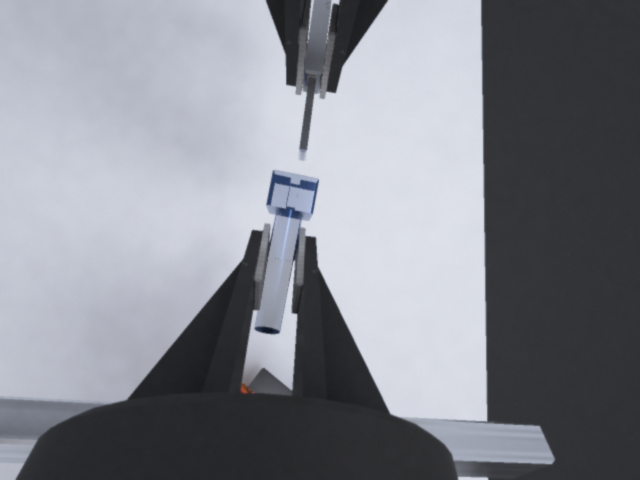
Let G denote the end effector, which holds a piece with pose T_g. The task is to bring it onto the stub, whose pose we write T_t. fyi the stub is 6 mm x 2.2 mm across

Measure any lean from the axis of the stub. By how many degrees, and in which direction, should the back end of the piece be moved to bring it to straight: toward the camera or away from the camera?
9.7°, toward the camera
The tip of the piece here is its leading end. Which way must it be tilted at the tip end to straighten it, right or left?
left
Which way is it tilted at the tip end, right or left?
right
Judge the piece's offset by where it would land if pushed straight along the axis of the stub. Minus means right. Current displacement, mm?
1 mm
